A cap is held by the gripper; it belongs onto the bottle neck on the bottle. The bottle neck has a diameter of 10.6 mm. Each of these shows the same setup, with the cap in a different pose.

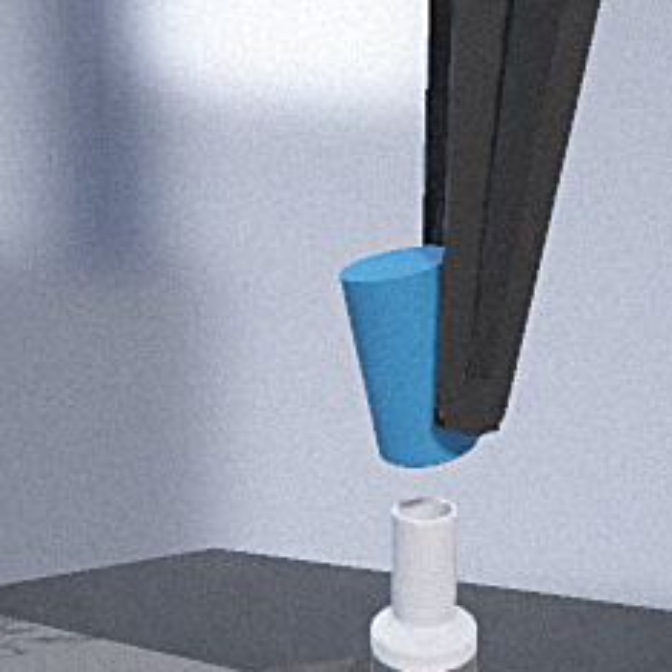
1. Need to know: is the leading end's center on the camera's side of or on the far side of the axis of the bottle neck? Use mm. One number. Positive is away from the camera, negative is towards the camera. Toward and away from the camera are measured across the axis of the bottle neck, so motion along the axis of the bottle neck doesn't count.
-4.7
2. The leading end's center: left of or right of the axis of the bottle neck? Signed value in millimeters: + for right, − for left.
0.7

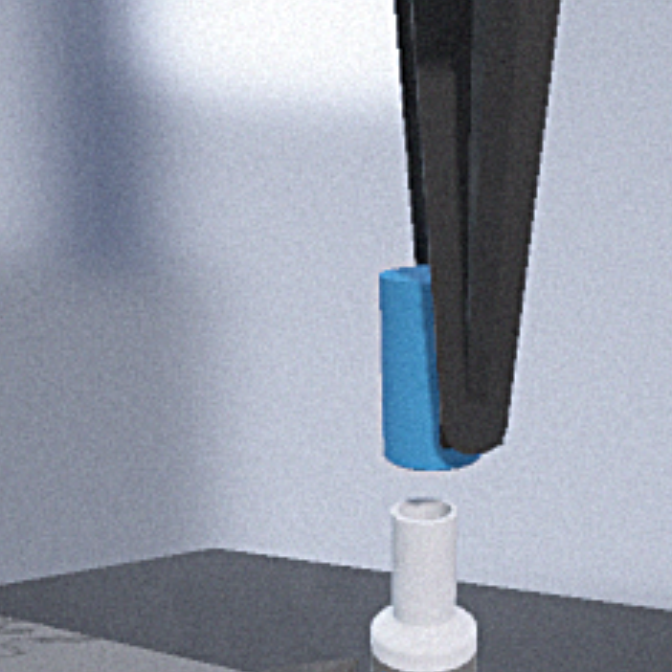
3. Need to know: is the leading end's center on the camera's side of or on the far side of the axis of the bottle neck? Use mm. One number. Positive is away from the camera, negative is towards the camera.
-1.0
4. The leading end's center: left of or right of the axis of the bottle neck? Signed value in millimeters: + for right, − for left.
1.1

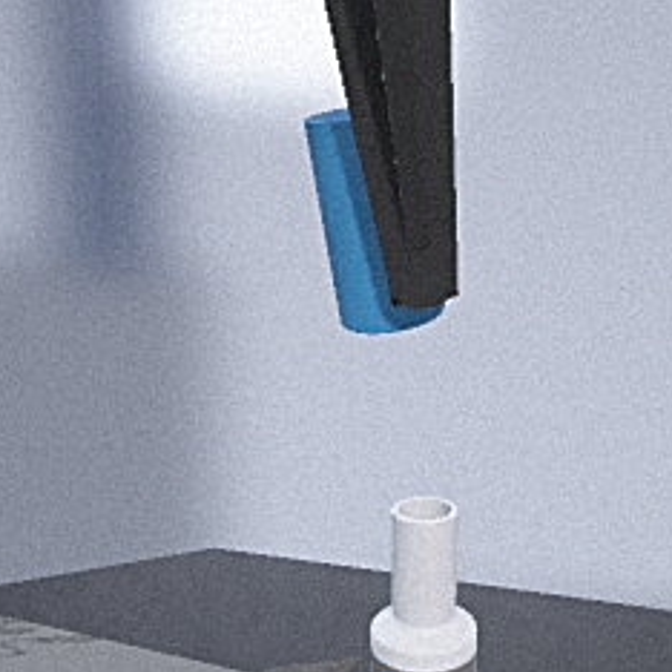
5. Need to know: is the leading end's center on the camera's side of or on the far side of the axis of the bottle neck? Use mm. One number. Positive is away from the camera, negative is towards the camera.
-0.4
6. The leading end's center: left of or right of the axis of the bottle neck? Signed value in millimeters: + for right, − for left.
-4.8

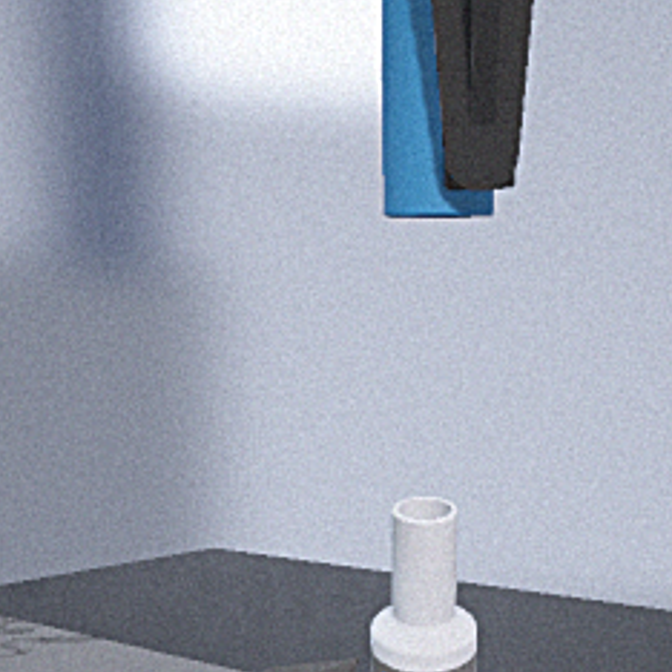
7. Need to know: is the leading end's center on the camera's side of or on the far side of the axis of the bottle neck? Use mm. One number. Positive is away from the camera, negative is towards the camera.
-0.3
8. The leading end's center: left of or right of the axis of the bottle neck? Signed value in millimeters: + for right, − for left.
1.7

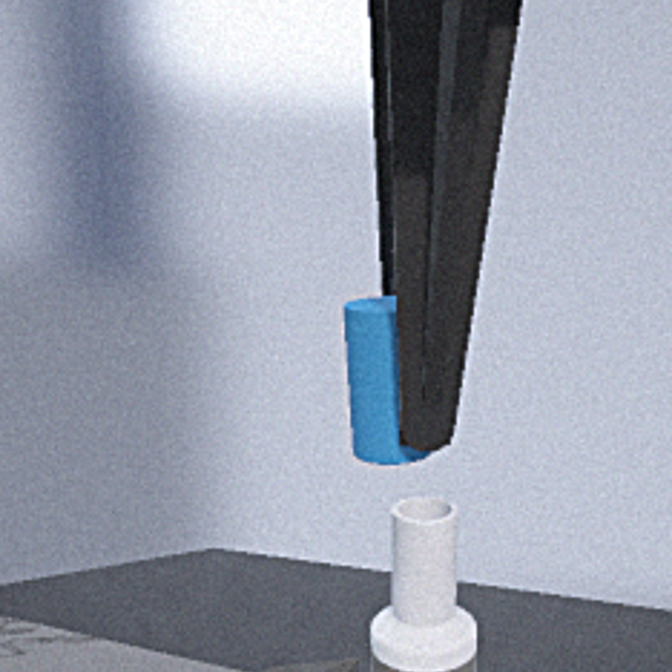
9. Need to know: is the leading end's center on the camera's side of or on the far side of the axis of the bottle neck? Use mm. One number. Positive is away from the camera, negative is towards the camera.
25.7
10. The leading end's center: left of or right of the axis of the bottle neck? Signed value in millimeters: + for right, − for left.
-5.3

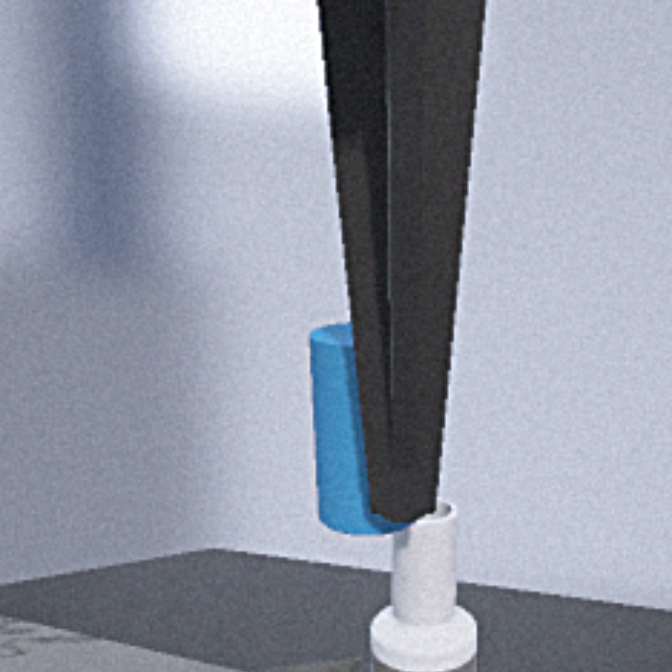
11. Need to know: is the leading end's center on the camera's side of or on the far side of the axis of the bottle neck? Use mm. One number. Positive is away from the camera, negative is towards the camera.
-9.2
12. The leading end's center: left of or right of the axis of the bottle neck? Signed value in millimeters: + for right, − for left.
-8.5

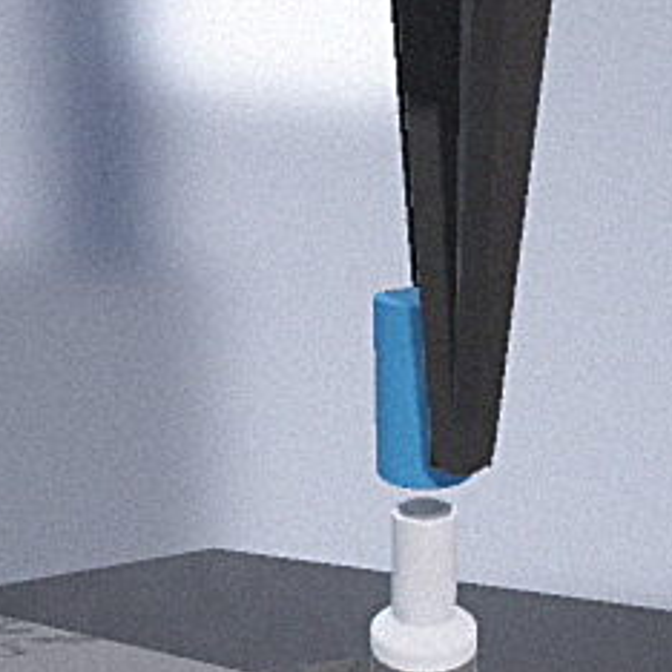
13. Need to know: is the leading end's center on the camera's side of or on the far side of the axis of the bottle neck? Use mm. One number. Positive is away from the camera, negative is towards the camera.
0.0
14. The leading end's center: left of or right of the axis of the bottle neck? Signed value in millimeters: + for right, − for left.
0.0

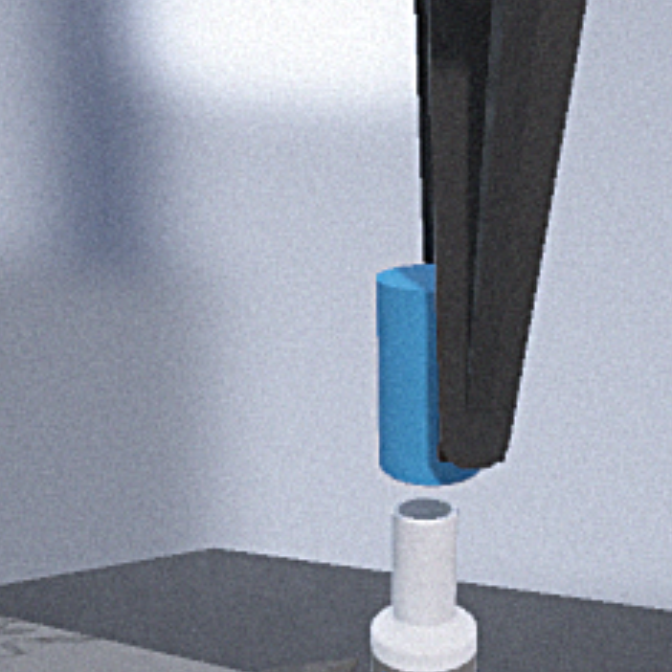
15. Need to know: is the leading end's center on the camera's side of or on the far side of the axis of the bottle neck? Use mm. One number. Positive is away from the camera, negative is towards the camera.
-8.1
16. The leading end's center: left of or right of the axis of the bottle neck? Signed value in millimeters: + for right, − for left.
0.9
